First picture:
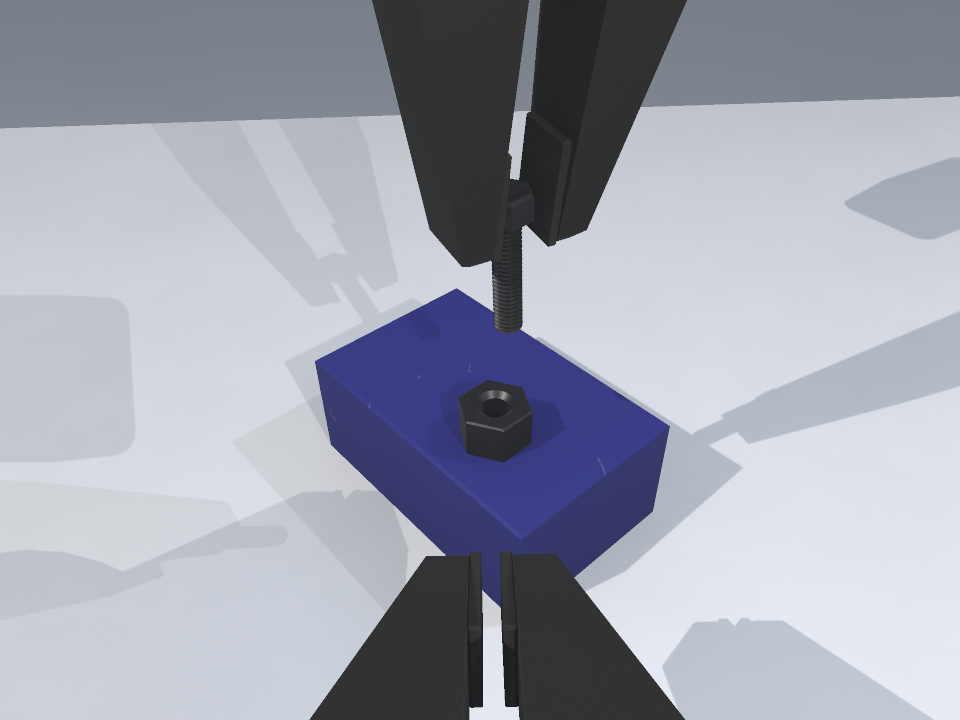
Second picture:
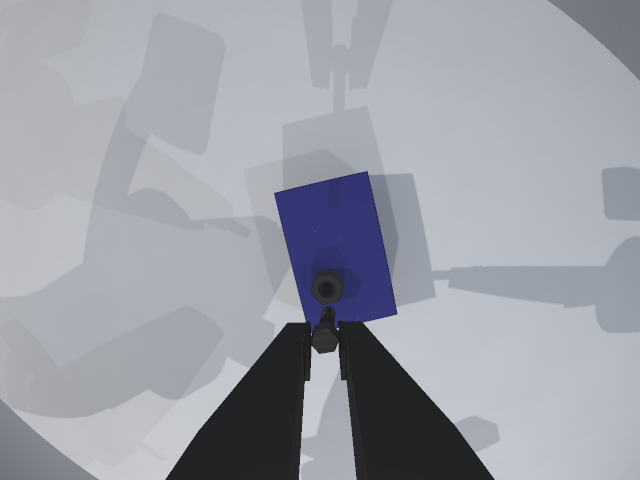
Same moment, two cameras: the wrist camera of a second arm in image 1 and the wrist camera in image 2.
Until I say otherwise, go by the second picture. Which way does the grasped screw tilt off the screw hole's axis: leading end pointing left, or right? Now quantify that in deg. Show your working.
Leading end at [328, 312]
30 mm back along its center line: [324, 340]
If it were straight, that would be at [327, 340]
The difference has a component of 3.0 px left
At about 2.93 px/mm, that's 3.0 / 2.93 = 1.0 mm
Its rear end leans asin(1.0 / 30) = 2° that way, so its leading end points right
=> Right, 2°
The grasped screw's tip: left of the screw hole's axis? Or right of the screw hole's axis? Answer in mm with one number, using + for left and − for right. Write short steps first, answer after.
Leading end at [328, 312], screw hole at [327, 289]
Gap along the axis ≈ 24.3 mm
Pushed straight in, it lands at [329, 296]
Its miss has a component of 2.5 px right
Scale that way ≈ 2.03 px/mm
Offset = 2.5 / 2.03 = 1.2 mm
=> -1.2
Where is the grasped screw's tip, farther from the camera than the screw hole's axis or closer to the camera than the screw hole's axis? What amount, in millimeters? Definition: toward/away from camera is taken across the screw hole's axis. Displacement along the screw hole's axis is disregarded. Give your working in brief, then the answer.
The second picture: leading end at [328, 312], screw hole at [327, 289]
The first picture: leading end at [508, 325], screw hole at [495, 403]
Let g be the gap along the axis, d the offset away from the second picture's camera, and s the offset to the right in the second picture
s ≈ 1.3 mm
In the second picture it looks 9.7 mm out along the axis: 0.26 g + 0.97 d - 0.01 s = 9.7
In the first picture it looks 16.0 mm out along the axis: 0.73 g - 0.61 d + 0.31 s = 16.0
Solving: g = 24.3 mm, d = 3.5 mm
=> Farther, 3.5 mm
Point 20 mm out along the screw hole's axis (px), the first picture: [495, 334]
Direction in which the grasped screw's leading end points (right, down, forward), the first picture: [0.04, 0.75, 0.66]
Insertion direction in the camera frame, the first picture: [0.01, 0.77, 0.64]
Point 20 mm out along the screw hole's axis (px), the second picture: [326, 301]
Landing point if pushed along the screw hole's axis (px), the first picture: [507, 411]
